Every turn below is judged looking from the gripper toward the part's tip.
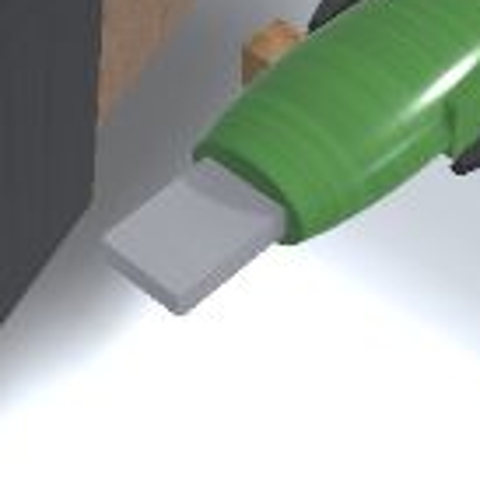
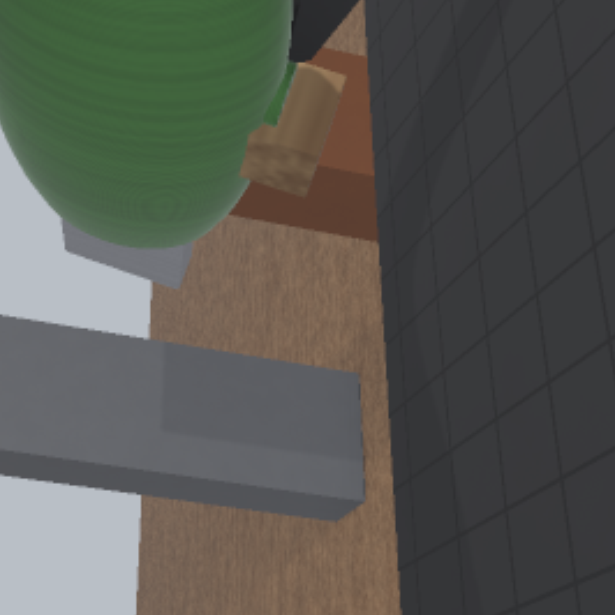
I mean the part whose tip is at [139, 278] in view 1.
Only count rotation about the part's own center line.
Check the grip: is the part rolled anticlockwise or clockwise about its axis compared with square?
clockwise
